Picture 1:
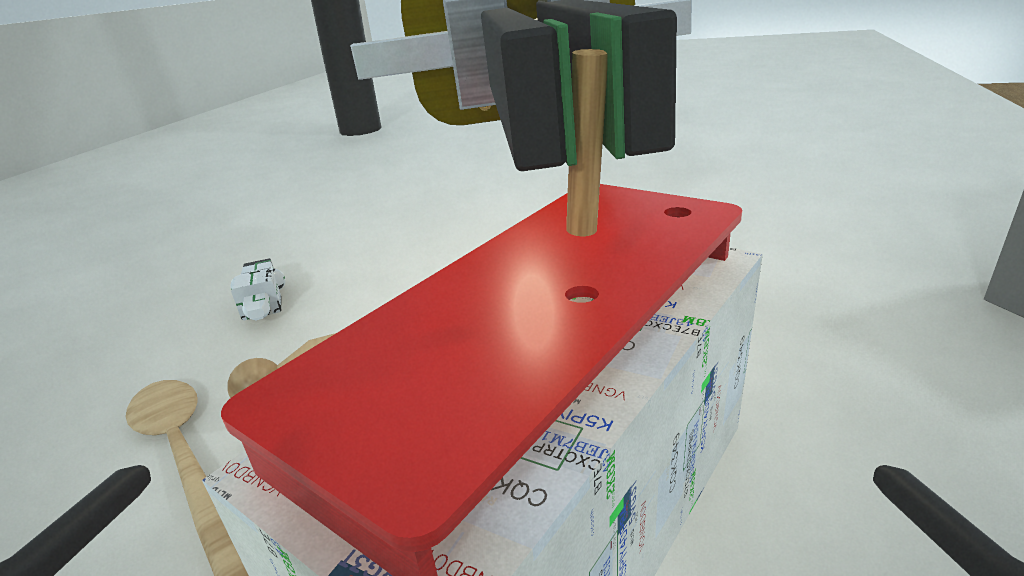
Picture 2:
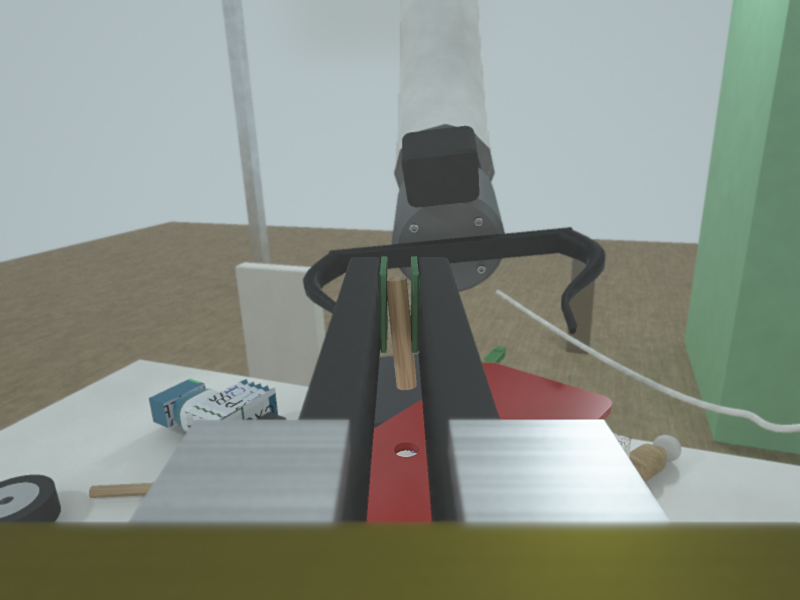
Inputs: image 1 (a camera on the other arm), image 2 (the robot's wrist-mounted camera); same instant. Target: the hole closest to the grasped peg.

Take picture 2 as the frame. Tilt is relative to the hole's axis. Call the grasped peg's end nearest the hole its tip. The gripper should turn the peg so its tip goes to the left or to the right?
So the tip goes to the left.
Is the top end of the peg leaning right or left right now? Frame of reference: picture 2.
Left
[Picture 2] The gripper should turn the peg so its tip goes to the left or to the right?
So the tip goes to the left.
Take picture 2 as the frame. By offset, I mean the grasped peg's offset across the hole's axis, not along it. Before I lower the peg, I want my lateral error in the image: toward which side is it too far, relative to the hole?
The right.
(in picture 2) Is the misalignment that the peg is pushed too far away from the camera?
Yes
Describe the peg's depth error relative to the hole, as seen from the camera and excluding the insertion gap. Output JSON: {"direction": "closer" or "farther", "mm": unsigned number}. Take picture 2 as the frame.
{"direction": "farther", "mm": 6}
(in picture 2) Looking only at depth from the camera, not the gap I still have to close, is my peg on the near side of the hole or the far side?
It's on the far side.
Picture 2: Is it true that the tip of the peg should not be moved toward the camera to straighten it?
Yes
